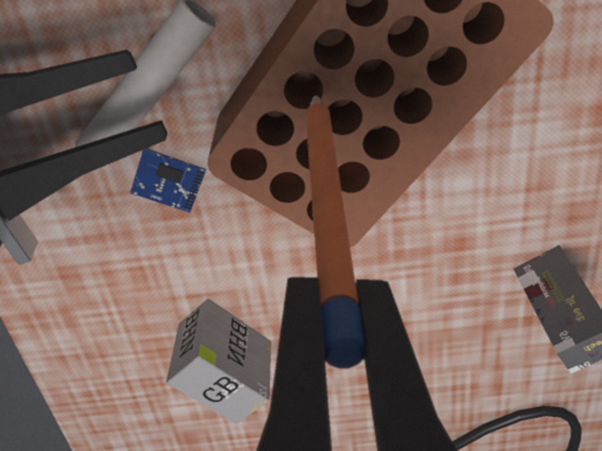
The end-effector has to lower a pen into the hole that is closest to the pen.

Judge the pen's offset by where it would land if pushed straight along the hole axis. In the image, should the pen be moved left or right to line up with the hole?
Left
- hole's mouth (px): (303, 90)
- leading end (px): (315, 94)
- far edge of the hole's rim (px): (305, 109)
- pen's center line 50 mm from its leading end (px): (322, 153)
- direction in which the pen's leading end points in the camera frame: [-0.02, -0.55, 0.83]
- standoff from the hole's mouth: 4 mm
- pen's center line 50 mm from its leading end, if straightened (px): (322, 153)
